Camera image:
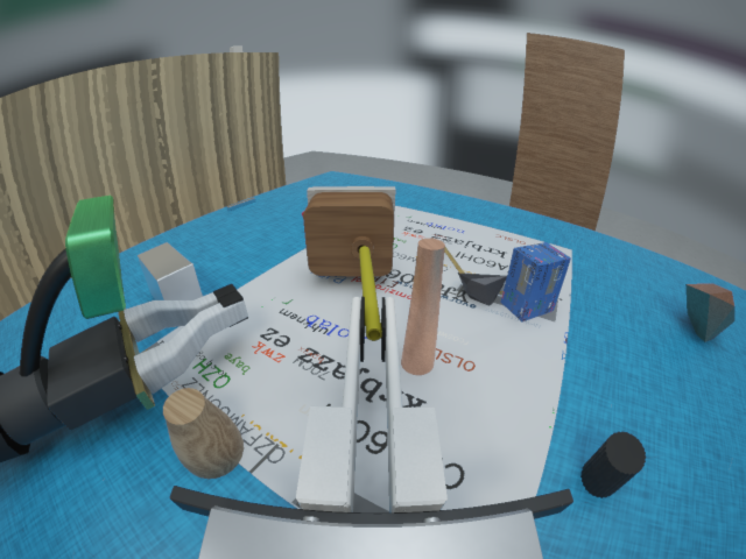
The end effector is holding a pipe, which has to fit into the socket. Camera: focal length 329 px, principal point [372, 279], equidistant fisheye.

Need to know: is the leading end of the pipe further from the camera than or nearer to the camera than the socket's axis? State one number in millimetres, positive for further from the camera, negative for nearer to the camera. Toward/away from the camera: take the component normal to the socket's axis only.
-2.1
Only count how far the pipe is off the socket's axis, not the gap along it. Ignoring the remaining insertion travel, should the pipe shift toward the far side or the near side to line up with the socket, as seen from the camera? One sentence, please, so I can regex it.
It should shift toward the far side.
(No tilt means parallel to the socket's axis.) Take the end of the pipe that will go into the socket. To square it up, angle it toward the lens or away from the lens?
Toward the lens
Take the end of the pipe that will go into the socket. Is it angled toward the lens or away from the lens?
Away from the lens
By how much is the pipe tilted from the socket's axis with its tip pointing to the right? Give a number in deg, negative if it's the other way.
-4
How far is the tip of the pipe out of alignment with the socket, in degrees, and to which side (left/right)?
4 degrees, left
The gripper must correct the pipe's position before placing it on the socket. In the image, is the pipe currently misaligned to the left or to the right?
To the right
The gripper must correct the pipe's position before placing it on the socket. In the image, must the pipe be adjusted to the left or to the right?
To the left
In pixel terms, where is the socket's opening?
[362, 249]
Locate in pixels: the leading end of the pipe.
[364, 251]
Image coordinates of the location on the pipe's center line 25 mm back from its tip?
[366, 264]
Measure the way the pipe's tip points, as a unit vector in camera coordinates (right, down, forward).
[-0.07, -0.45, 0.89]
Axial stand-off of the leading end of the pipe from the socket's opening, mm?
6.5 mm
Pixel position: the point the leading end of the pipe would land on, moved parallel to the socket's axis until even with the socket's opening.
[364, 247]
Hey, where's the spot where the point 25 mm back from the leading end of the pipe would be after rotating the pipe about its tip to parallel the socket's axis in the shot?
[363, 266]
